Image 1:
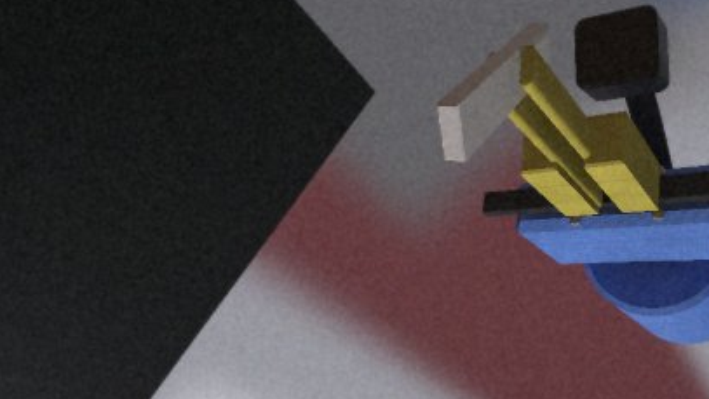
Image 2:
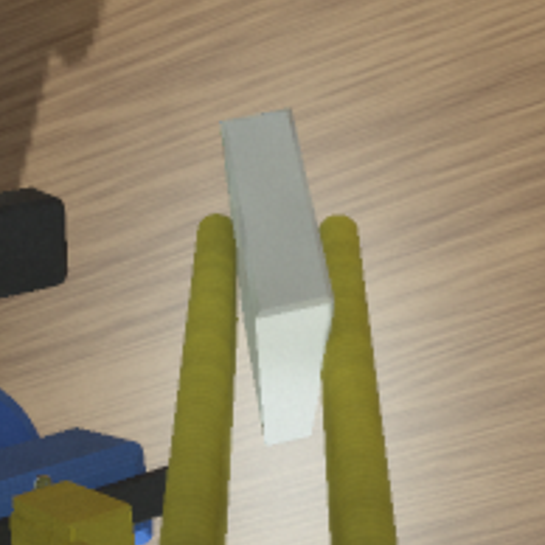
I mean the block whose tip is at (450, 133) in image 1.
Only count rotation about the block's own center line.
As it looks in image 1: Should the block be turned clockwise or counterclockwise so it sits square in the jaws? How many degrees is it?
counterclockwise, 12 deg
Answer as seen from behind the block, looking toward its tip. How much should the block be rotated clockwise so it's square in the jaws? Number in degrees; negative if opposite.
+12
